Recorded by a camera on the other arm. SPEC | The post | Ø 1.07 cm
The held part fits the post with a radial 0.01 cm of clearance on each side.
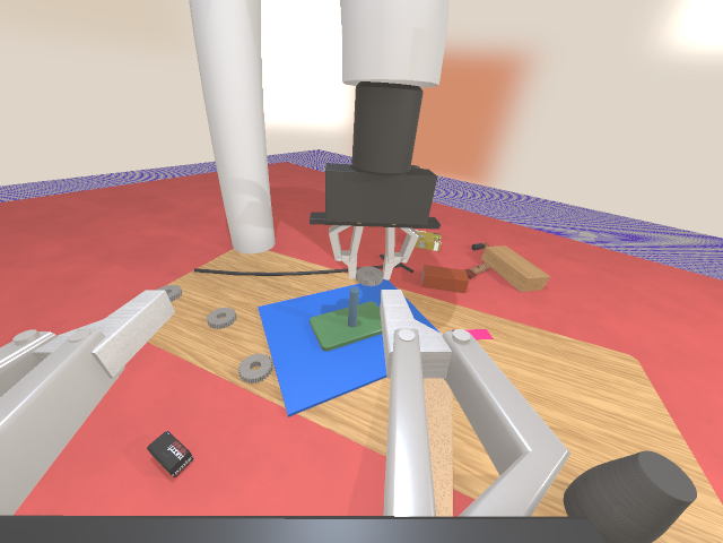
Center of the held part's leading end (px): (368, 278)
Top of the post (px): (354, 289)
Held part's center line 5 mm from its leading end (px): (369, 274)
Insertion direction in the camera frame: [-0.07, 0.82, 0.56]
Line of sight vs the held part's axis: 56°
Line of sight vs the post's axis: 54°
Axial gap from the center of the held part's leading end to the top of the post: 0.2 mm
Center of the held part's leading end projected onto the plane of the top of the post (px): (368, 278)
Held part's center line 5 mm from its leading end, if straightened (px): (369, 274)

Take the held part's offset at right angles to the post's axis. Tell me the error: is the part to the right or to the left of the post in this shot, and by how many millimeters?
To the right, 15.1 millimeters

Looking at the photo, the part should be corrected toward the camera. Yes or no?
Yes

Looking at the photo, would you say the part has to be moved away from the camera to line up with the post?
No
